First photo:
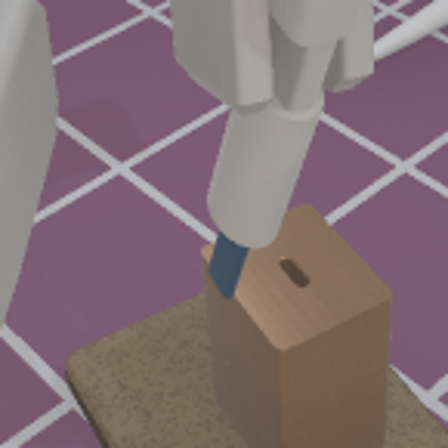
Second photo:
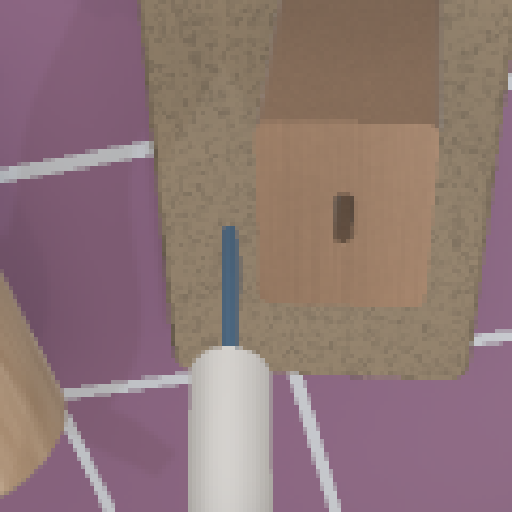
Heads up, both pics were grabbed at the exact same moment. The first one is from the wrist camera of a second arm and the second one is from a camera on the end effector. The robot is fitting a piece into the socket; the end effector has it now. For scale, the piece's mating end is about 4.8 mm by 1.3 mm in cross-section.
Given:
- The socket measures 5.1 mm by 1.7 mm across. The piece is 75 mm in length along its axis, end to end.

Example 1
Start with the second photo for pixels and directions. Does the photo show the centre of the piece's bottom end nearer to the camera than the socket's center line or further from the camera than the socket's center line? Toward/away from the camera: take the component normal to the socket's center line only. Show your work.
The second photo: leading end at (231, 241), socket at (343, 220)
The first photo: leading end at (220, 282), socket at (294, 271)
Let g be the gap along the axis, d the offset away from the second photo's camera, and s the offset to the right in the second photo
s ≈ -9.7 mm
In the second photo it looks 2.5 mm out along the axis: 0.57 g + 0.82 d + 0.06 s = 2.5
In the first photo it looks -1.0 mm out along the axis: 0.7 g - 0.66 d + 0.28 s = -1.0
Solving: g = 3.6 mm, d = 1.2 mm
Final answer: Further
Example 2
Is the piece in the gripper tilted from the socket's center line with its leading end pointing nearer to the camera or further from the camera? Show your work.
Leading end at (231, 241)
20 mm back along its center line: (230, 438)
If it were straight, that would be at (202, 392)
The difference has a component of 49.7 px further from the camera
At about 9.02 px/mm, that's 49.7 / 9.02 = 5.5 mm
Its tail end leans asin(5.5 / 20) = 16° that way, so its leading end points nearer to the camera
Final answer: Nearer
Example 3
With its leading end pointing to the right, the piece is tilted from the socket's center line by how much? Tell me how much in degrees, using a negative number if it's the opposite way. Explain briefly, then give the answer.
Leading end at (231, 241)
20 mm back along its center line: (230, 438)
If it were straight, that would be at (202, 392)
The difference has a component of 31.2 px to the right
At about 12.36 px/mm, that's 31.2 / 12.36 = 2.5 mm
Its tail end leans asin(2.5 / 20) = 7° that way, so its leading end points to the left
Final answer: -7
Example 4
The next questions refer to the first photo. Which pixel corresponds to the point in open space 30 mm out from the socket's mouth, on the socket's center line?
(289, 67)
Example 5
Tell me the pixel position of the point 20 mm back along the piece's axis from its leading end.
(253, 178)
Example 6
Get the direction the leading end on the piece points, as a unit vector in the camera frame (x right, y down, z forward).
[-0.21, 0.67, 0.71]
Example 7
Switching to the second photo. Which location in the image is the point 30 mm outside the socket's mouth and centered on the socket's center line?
(322, 454)
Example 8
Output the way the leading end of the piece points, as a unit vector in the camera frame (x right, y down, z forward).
[0.01, -0.92, 0.40]
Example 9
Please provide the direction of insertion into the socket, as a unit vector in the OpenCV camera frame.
[0.12, -0.76, 0.64]
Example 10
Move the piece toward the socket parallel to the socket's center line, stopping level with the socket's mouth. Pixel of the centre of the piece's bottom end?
(235, 217)
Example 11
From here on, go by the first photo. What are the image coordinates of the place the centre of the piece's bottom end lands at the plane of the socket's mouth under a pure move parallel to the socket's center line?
(222, 305)
